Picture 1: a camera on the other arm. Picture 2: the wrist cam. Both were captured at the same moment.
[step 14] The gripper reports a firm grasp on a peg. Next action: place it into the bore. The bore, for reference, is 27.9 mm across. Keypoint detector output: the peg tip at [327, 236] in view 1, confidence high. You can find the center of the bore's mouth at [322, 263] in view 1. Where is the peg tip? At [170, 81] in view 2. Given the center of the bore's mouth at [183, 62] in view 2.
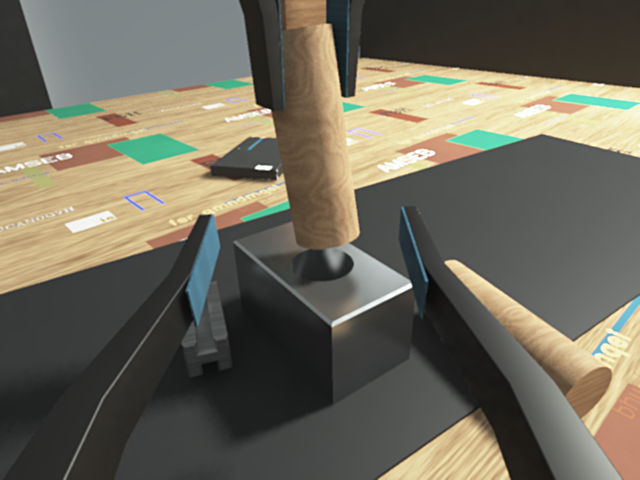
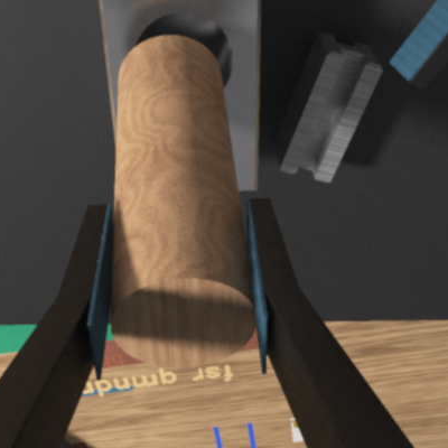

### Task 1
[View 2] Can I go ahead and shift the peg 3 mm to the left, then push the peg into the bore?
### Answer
Not yet. That move goes the wrong way. Swing the peg's tail end 3° to the left and 10° toward the viewer, pivoting on its tip. Shift the peg 3 mm to the right. Then guide it straight in.
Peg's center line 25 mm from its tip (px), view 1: [318, 179]
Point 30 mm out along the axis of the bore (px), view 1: [320, 200]
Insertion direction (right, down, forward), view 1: [0.02, 0.87, 0.49]
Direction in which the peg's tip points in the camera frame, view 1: [0.16, 0.92, 0.37]
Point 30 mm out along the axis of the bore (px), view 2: [183, 109]
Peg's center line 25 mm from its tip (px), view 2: [173, 140]
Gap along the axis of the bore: 12 mm
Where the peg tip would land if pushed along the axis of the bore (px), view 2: [170, 63]
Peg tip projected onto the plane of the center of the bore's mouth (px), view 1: [328, 260]
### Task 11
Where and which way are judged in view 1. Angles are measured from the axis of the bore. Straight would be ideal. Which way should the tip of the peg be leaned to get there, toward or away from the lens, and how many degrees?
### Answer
Away from the lens, 7°
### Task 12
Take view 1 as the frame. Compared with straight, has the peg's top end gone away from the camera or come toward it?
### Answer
Away
